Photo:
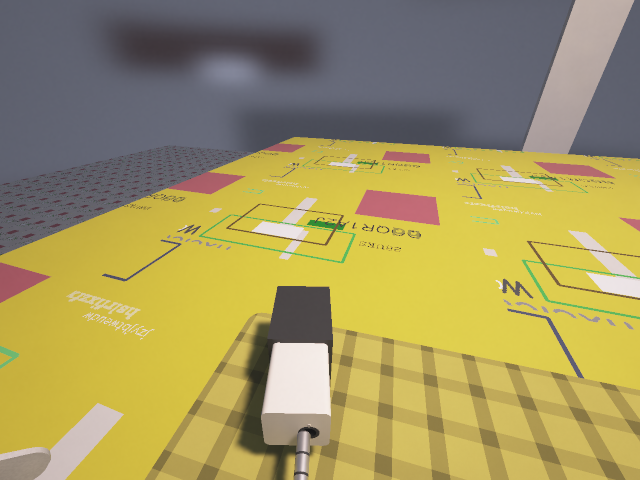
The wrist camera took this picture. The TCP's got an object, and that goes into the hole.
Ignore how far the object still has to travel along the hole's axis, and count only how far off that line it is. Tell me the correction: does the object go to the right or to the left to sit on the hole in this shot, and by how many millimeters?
To the right, 2.4 millimeters
